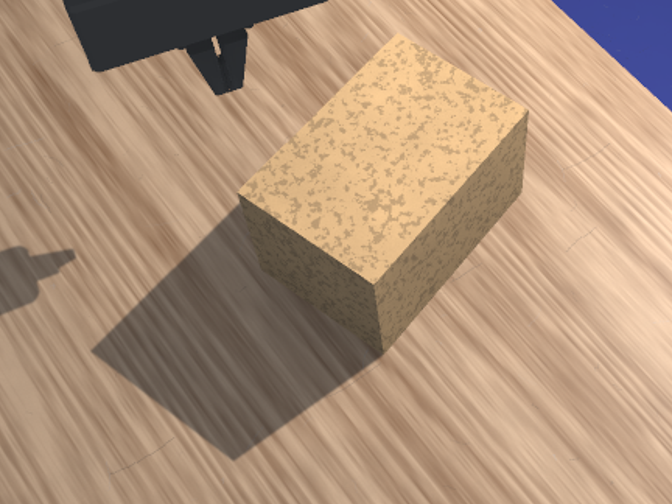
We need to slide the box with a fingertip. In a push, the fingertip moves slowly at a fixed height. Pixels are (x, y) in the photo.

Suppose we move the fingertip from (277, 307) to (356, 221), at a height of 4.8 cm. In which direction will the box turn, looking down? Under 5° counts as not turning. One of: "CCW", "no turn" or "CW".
no turn
